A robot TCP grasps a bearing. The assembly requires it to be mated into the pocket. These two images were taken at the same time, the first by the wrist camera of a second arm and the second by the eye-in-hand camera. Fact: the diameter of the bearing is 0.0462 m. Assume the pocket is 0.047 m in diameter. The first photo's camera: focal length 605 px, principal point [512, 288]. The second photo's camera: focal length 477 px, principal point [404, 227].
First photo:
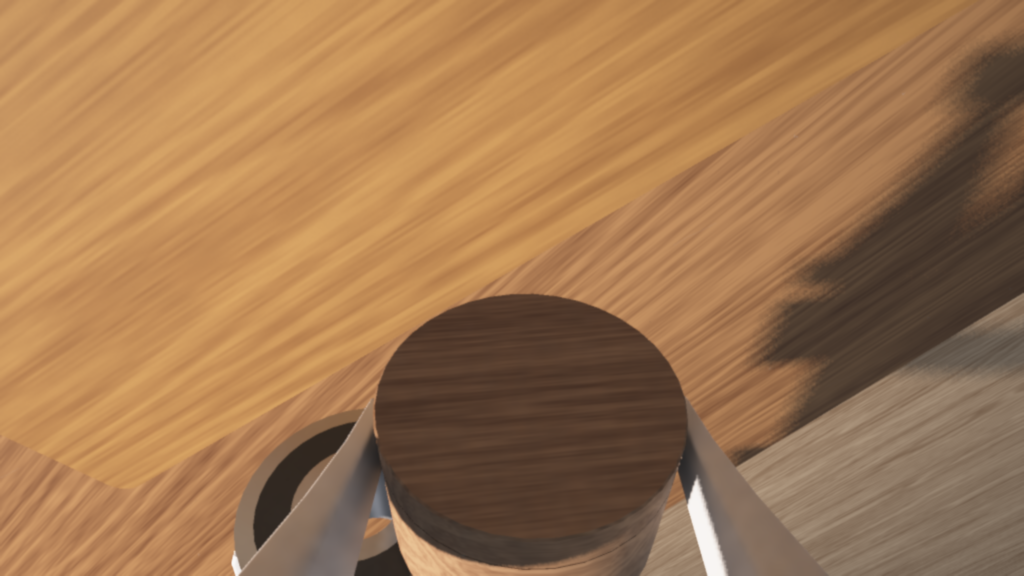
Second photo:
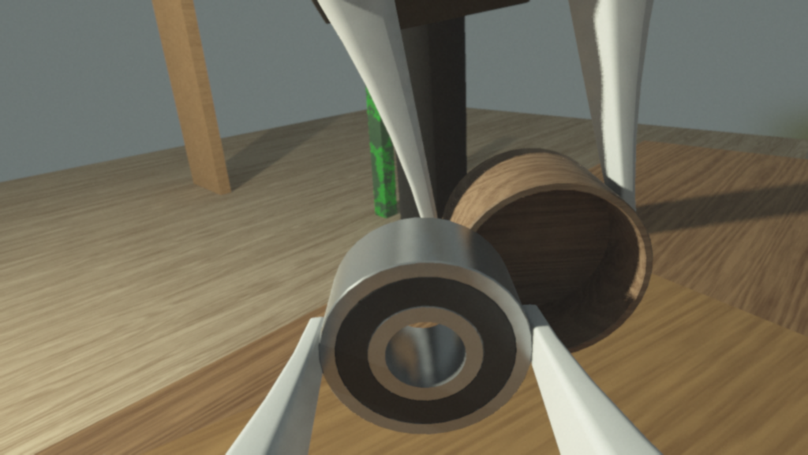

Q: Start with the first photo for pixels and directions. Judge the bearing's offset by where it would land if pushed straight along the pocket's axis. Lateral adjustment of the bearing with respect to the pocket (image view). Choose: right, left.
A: Right
